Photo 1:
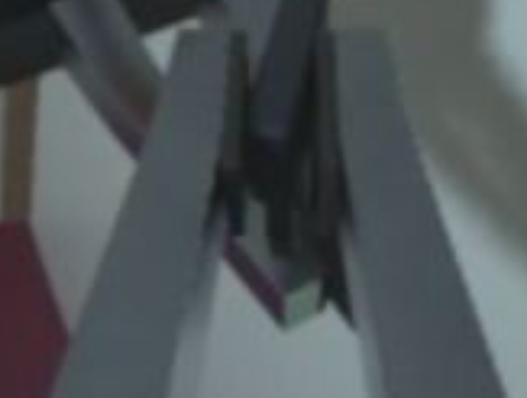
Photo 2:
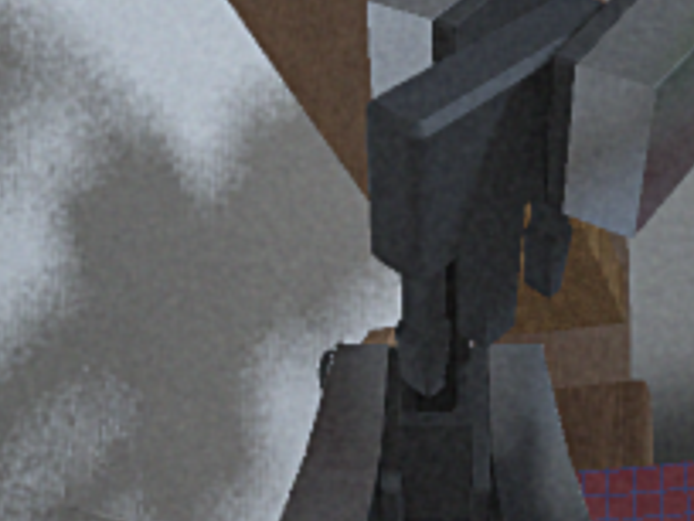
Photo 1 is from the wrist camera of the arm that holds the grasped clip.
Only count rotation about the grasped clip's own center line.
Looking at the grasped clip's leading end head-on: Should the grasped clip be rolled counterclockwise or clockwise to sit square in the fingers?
clockwise

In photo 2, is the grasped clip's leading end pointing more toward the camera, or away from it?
away

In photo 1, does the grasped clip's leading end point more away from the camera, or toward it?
away
